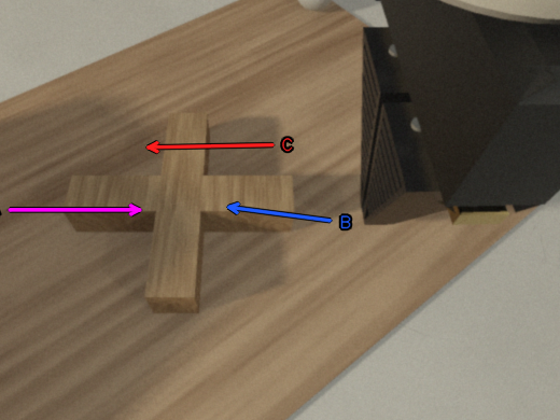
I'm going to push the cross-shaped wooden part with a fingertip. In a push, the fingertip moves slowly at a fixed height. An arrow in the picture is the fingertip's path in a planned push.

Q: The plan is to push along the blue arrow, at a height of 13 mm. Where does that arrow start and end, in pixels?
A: From (329, 220) to (229, 207)

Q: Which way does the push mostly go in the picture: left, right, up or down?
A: left

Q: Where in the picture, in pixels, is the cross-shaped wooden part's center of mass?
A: (182, 204)

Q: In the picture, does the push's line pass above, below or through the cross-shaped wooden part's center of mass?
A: Through it

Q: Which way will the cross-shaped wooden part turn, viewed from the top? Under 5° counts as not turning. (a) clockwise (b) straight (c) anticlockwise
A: b
